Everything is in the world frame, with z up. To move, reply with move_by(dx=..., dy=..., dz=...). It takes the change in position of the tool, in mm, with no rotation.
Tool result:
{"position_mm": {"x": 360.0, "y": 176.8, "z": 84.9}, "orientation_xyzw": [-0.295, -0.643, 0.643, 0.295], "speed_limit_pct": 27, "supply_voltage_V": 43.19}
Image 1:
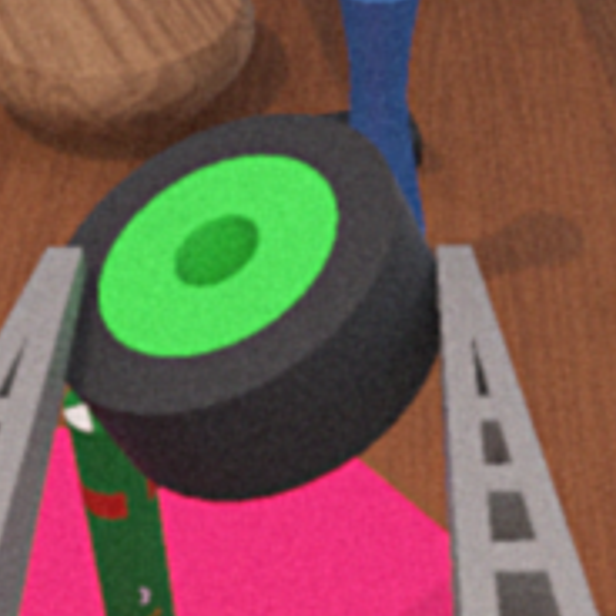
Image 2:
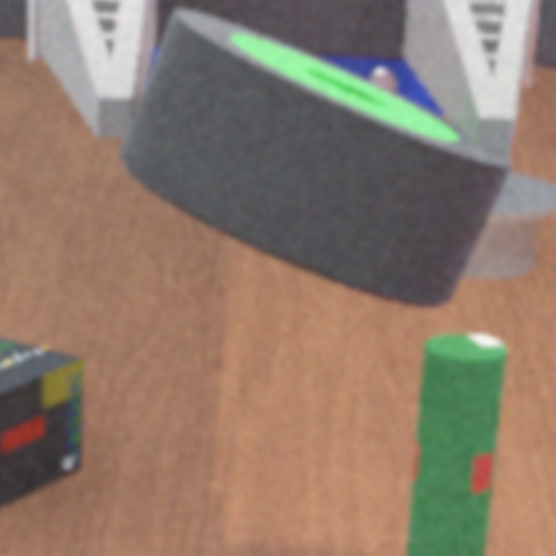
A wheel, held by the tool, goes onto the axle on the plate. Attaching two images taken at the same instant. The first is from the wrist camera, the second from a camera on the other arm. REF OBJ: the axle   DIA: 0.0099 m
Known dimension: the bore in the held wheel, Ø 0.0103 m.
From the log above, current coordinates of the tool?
{"x": 360.0, "y": 176.8, "z": 84.9}
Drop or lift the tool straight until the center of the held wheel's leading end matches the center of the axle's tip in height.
move_by(dx=0.0, dy=0.0, dz=-11.9)
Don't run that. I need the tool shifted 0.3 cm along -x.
move_by(dx=-3.0, dy=0.0, dz=0.0)
